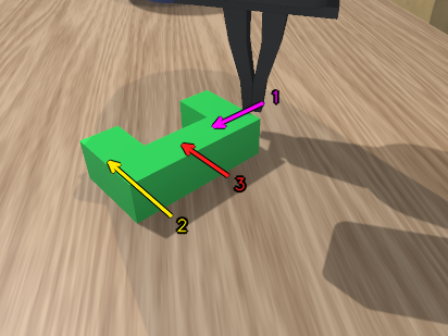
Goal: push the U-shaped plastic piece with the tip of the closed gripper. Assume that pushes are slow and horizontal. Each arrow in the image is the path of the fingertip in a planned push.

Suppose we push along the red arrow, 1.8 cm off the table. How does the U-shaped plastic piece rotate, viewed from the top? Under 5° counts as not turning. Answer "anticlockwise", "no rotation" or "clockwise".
no rotation
